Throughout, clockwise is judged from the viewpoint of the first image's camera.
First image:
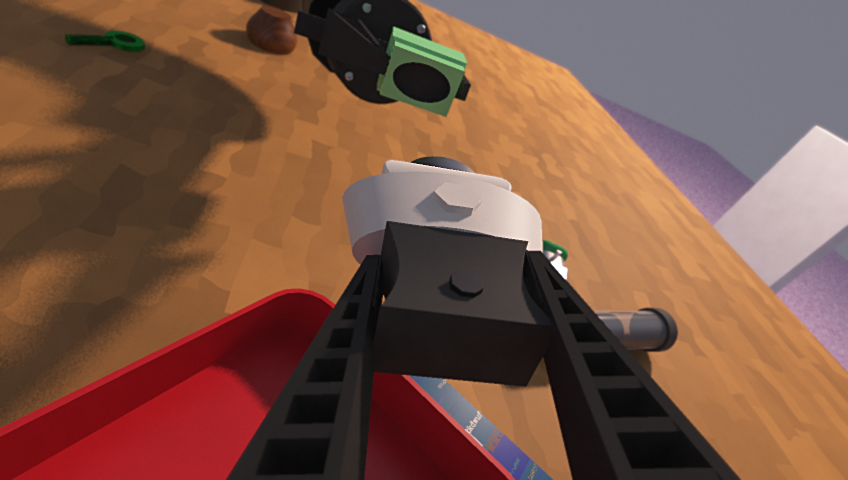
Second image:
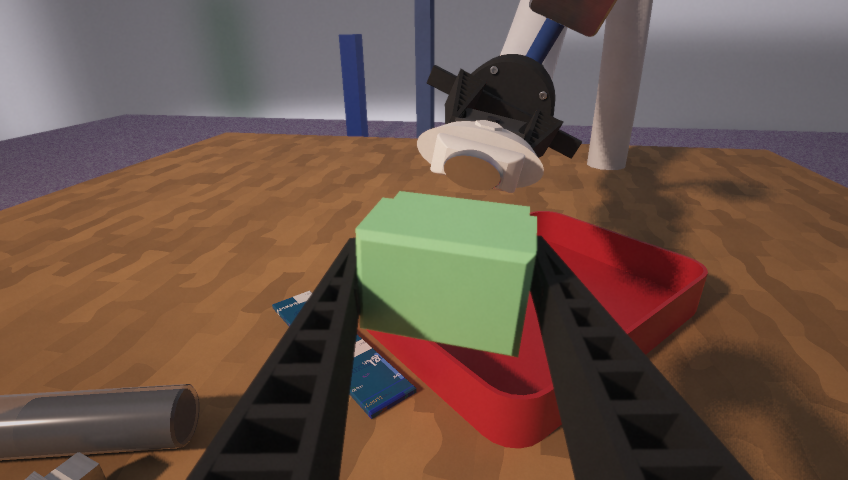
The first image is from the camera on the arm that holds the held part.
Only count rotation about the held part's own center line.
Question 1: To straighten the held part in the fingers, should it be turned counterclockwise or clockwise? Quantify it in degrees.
13.0° counterclockwise
